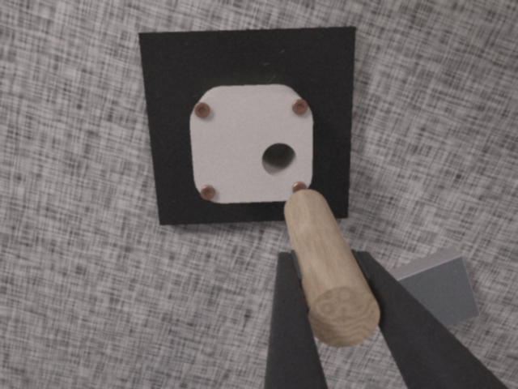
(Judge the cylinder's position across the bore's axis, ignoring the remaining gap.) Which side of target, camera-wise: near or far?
Far.

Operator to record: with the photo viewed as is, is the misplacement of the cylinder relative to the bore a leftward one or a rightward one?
Rightward

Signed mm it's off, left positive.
-3.6 mm
